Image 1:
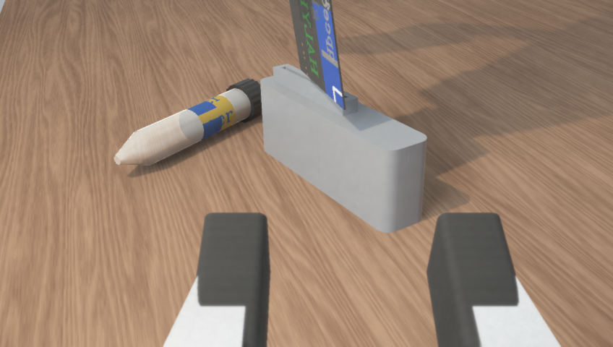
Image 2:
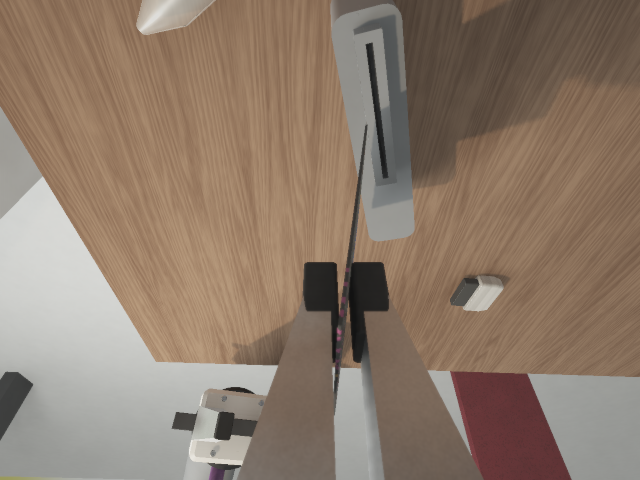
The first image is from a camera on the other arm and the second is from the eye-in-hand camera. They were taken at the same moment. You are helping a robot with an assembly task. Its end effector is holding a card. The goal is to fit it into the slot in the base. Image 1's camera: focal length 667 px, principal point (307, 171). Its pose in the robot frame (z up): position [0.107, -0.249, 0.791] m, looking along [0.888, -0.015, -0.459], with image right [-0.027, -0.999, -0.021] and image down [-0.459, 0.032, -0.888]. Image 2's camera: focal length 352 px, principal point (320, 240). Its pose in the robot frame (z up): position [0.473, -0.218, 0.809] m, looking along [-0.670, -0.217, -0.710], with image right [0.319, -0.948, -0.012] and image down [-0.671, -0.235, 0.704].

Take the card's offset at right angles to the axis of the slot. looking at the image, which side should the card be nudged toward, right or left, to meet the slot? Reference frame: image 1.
left
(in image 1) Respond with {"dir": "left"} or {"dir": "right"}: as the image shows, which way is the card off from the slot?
{"dir": "right"}
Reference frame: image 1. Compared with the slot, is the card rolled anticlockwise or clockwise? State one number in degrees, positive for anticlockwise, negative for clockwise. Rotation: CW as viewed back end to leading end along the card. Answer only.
-13
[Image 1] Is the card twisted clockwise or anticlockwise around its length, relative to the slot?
Clockwise
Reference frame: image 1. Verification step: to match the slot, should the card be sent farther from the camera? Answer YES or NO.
YES
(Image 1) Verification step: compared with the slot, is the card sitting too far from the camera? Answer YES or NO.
NO
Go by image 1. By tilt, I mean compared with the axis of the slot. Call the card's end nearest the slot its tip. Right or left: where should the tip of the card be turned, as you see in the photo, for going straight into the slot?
left
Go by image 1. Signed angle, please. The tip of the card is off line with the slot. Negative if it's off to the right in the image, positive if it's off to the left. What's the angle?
-7°
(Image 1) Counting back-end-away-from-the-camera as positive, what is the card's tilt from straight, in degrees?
-4 degrees
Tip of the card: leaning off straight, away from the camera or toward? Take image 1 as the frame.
Away
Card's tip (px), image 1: (321, 88)
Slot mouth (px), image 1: (312, 81)
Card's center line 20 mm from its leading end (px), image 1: (315, 47)
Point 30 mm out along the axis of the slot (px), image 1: (311, 21)
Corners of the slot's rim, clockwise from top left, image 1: (281, 67), (285, 66), (348, 97), (343, 98)
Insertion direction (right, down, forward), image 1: [0.02, 0.89, 0.46]
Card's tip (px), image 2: (360, 183)
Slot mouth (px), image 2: (378, 120)
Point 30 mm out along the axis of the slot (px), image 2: (388, 162)
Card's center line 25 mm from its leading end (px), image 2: (355, 222)
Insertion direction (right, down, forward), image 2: [0.01, -0.70, 0.71]
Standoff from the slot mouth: 6 mm
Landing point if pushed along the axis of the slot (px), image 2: (359, 175)
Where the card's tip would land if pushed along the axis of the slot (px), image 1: (321, 100)
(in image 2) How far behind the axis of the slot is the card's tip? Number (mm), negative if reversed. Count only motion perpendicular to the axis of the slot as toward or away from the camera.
24
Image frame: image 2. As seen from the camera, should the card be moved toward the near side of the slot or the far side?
near
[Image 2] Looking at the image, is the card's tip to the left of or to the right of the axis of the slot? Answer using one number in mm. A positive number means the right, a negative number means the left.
-11
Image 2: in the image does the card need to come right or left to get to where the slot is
right
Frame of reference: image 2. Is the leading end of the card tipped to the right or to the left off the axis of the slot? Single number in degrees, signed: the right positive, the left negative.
8
